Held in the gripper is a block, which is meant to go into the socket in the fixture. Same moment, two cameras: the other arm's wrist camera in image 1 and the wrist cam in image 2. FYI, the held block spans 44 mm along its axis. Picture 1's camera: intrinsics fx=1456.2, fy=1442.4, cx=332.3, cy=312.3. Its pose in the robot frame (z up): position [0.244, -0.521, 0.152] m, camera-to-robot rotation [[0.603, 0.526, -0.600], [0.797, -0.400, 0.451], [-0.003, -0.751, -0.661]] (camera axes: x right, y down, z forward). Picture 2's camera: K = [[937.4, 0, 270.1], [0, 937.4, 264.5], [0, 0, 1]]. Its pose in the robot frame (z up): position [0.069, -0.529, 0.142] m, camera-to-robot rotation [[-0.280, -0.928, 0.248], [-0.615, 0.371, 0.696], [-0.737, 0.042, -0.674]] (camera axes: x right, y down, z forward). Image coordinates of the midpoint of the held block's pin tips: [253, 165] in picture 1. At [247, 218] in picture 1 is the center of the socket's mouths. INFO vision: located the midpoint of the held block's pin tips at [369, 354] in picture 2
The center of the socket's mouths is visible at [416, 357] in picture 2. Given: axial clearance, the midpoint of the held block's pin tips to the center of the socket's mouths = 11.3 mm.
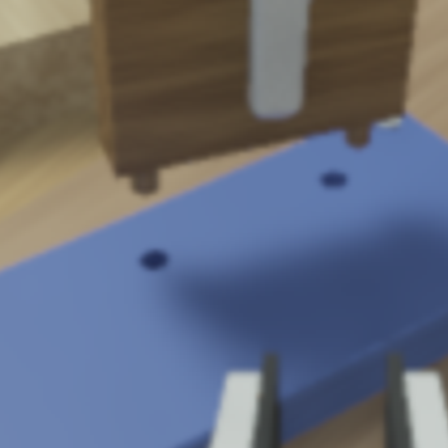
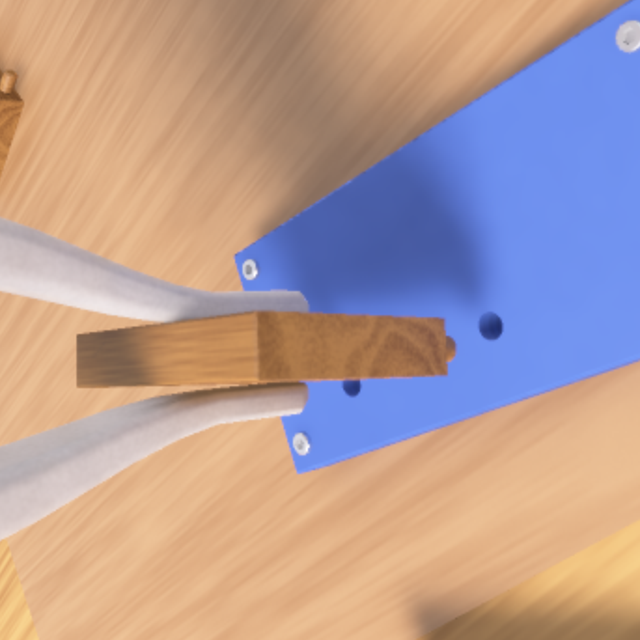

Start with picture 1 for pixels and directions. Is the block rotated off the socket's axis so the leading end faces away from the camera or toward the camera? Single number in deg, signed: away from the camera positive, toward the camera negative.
+5
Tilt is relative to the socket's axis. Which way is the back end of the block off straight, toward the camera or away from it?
Toward the camera, by 5°.
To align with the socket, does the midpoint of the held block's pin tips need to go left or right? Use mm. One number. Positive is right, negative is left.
-1.5
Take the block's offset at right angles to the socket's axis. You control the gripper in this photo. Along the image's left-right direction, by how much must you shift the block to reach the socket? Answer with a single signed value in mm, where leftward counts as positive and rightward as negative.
+1.5 mm
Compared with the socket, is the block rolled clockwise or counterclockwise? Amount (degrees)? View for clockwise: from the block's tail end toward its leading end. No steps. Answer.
clockwise, 15 degrees
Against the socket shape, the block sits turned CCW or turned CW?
CW
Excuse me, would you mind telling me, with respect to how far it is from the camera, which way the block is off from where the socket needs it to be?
Too near the camera
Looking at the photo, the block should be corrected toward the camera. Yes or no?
No
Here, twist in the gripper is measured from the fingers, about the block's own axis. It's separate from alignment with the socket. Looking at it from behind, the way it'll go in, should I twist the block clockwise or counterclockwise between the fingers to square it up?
clockwise
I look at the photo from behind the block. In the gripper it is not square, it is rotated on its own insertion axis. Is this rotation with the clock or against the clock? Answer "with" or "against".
against
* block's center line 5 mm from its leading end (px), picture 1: [254, 140]
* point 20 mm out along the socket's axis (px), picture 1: [241, 114]
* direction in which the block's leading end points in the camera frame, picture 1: [-0.06, 0.69, 0.73]
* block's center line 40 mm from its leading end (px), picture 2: [179, 354]
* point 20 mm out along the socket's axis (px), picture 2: [339, 370]
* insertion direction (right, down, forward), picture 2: [0.74, -0.04, 0.67]
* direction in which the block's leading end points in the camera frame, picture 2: [0.76, 0.06, 0.65]
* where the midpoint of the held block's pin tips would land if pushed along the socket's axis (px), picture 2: [410, 347]
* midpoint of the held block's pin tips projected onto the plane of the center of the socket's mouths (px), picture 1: [256, 223]
